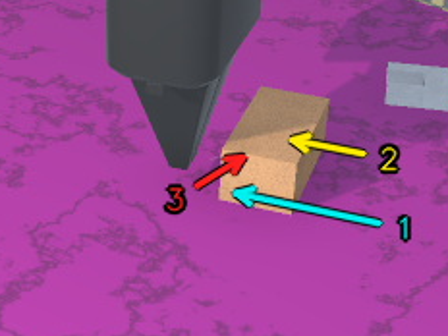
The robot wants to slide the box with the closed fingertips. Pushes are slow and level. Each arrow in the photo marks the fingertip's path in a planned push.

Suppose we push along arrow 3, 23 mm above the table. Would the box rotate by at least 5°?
No
